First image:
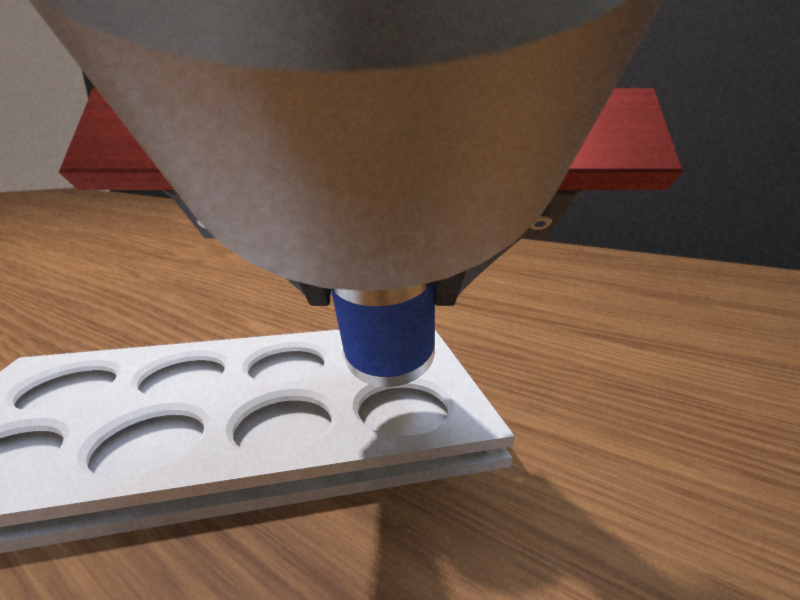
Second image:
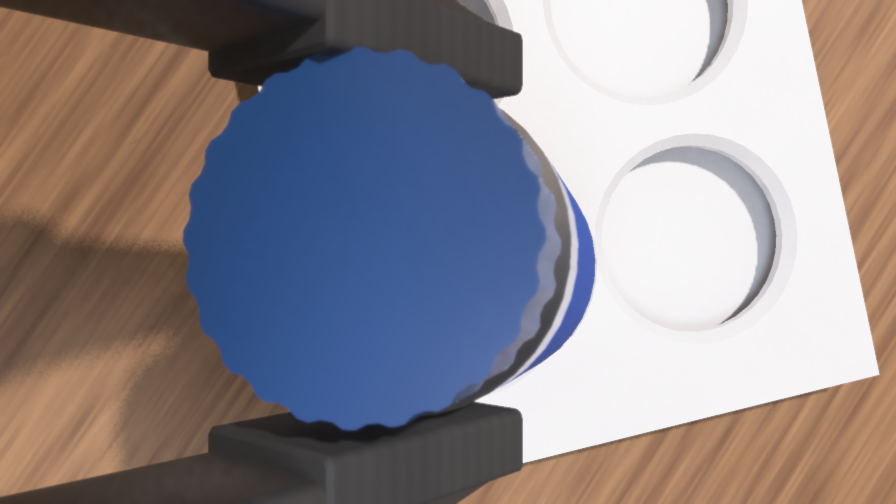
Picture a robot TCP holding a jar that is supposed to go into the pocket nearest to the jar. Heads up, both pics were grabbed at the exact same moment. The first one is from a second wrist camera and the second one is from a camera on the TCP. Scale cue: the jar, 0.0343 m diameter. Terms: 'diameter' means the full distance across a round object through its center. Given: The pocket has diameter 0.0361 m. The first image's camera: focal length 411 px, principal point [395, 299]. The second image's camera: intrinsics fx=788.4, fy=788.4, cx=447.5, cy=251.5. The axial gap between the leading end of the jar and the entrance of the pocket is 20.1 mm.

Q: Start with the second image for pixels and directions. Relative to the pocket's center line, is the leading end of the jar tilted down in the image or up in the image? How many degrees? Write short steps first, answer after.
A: Leading end at [488, 266]
50 mm back along its center line: [393, 244]
If it were straight, that would be at [563, 276]
The difference has a component of 31.8 px up in the image
At about 10.26 px/mm, that's 31.8 / 10.26 = 3.1 mm
Its tail end leans asin(3.1 / 50) = 4° that way, so its leading end points down in the image
Final answer: Down, 4°
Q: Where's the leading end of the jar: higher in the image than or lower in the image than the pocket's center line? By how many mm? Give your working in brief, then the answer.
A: Leading end at [488, 266], pocket at [461, 291]
Gap along the axis ≈ 20.1 mm
Pushed straight in, it lands at [473, 264]
Its miss has a component of 26.8 px up in the image
Scale that way ≈ 5.4 px/mm
Offset = 26.8 / 5.4 = 5.0 mm
Final answer: Higher, 5.0 mm
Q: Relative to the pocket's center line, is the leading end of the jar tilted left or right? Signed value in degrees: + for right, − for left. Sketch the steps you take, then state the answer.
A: Leading end at [488, 266]
50 mm back along its center line: [393, 244]
If it were straight, that would be at [563, 276]
The difference has a component of 167.0 px left
At about 10.17 px/mm, that's 167.0 / 10.17 = 16.4 mm
Its tail end leans asin(16.4 / 50) = 19° that way, so its leading end points right
Final answer: 19
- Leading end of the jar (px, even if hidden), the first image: [390, 355]
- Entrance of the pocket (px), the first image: [402, 402]
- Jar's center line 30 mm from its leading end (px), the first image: [384, 294]
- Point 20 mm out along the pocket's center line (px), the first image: [403, 357]
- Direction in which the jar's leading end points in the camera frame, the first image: [0.06, 0.77, 0.63]
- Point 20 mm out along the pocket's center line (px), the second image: [475, 298]
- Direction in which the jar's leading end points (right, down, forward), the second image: [0.24, 0.06, 0.97]
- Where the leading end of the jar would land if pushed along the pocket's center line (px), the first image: [390, 399]
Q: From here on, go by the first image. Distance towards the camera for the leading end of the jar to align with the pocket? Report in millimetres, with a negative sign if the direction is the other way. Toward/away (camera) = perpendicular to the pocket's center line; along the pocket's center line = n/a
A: 2.2
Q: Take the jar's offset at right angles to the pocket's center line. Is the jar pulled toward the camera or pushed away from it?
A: pushed
